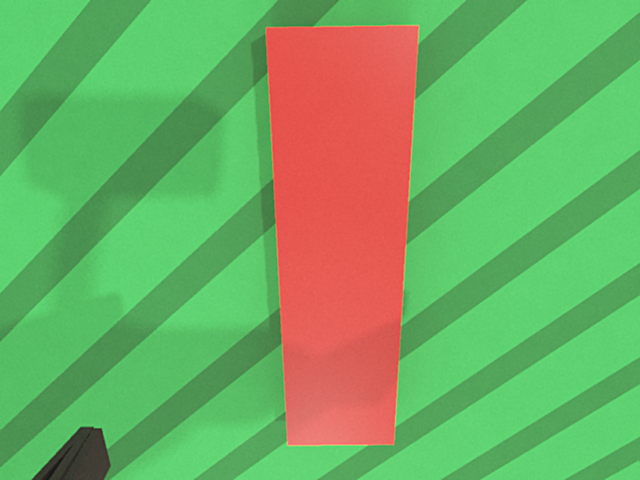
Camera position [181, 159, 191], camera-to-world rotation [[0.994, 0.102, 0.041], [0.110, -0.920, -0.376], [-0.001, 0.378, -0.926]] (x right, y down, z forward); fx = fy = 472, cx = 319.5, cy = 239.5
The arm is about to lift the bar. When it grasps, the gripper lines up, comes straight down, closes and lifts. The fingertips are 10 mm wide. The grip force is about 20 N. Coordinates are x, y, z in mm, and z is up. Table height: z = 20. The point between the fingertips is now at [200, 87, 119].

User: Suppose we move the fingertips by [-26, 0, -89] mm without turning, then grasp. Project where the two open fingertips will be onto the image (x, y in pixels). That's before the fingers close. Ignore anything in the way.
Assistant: [137, 252] and [424, 249]

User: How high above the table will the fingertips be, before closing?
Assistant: 10 mm

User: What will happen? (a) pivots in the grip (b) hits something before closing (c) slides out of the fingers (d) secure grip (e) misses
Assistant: d

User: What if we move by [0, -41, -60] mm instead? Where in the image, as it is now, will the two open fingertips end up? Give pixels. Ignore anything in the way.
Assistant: [186, 400] and [491, 397]
